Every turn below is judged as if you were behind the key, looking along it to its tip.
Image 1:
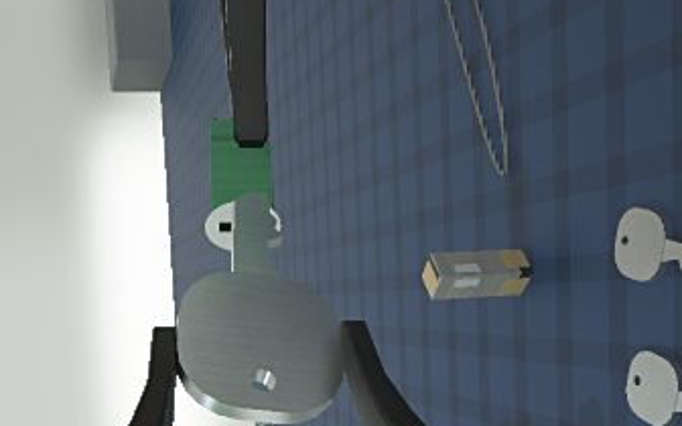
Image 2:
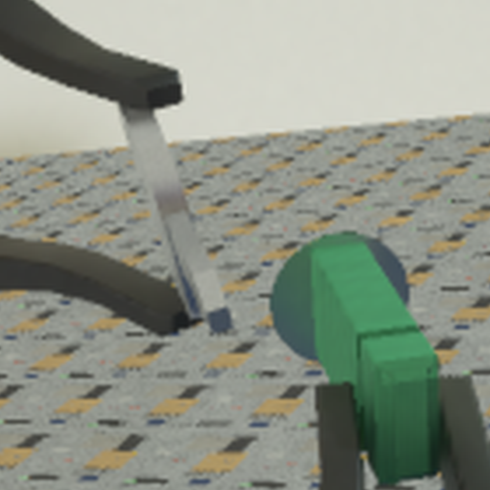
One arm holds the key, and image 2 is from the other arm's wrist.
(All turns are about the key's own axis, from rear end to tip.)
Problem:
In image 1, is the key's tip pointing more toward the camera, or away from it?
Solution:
Away
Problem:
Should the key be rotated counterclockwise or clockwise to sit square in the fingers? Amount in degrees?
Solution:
Counterclockwise, 11°
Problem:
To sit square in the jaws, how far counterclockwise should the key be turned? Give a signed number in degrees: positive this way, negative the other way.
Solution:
+11
